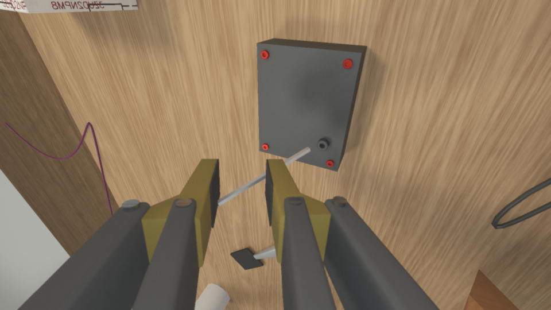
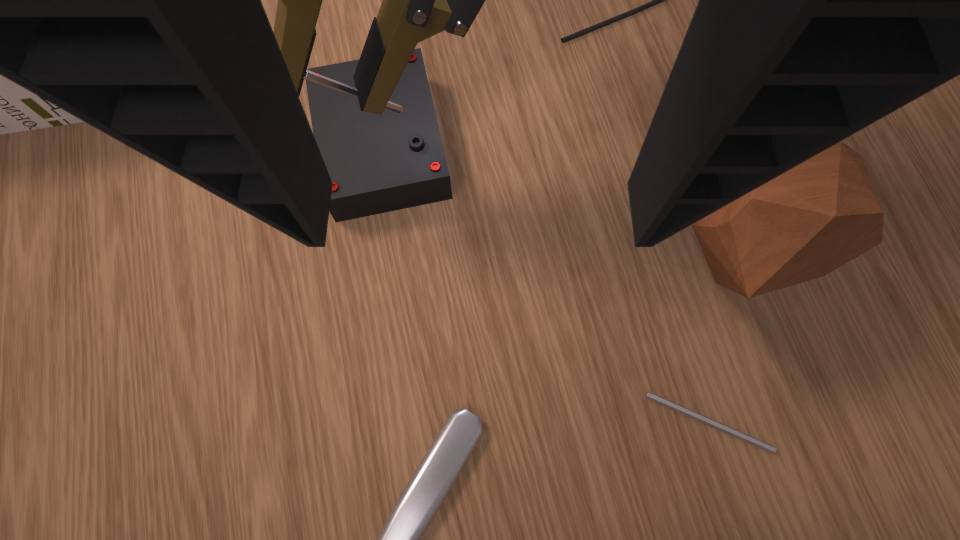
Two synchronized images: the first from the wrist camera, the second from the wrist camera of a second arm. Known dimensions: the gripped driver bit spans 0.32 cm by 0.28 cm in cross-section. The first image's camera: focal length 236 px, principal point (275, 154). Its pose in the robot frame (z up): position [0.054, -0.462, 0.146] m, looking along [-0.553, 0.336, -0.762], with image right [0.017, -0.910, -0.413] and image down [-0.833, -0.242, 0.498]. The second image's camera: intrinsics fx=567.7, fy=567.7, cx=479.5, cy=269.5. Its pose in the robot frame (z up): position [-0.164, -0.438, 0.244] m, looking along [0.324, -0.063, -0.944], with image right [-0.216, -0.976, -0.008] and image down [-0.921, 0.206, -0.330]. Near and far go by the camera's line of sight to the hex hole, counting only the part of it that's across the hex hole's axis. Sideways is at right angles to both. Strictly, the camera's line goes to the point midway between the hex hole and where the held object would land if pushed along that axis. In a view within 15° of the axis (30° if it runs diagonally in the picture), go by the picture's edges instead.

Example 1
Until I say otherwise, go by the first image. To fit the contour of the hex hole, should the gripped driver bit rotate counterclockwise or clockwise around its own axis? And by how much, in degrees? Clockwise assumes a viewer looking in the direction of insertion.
Unclear from this view: somewhere between 30° clockwise and 7° counterclockwise. A closer look or another angle would help.

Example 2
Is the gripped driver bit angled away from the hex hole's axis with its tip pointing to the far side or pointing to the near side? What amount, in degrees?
Near side, 24°

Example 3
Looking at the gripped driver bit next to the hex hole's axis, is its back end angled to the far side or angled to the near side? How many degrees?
Far side, 24°

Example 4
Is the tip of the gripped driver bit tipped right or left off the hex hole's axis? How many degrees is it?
Right, 24°

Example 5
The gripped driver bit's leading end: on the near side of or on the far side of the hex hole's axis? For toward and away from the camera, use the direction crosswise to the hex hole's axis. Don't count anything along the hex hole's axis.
Near side

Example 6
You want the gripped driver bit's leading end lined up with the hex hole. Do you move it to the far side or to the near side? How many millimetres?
Far side, 4.4 mm

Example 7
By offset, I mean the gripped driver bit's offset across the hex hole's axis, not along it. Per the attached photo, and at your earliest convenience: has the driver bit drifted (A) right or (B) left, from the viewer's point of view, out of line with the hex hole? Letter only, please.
B

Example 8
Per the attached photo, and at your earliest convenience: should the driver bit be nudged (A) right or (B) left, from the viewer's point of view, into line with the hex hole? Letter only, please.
A
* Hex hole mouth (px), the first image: (322, 146)
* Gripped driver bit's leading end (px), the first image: (308, 149)
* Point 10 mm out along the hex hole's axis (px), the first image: (317, 154)
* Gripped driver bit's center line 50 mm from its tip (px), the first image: (228, 197)
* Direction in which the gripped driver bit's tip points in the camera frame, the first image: [0.82, -0.47, 0.34]
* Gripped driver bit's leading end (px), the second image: (400, 109)
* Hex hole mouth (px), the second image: (415, 140)
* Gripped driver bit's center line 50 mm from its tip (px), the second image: (316, 78)
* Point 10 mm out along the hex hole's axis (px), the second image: (413, 128)
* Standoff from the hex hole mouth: 16.4 mm
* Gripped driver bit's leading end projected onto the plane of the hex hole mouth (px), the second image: (405, 131)
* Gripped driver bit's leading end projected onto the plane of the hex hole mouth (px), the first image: (317, 136)

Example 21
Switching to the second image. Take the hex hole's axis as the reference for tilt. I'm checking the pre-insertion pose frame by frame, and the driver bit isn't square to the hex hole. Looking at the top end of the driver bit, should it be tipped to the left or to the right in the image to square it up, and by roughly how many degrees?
To the right, about 31°

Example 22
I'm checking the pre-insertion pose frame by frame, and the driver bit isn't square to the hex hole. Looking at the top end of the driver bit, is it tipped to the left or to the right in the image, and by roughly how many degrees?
To the left, about 31°
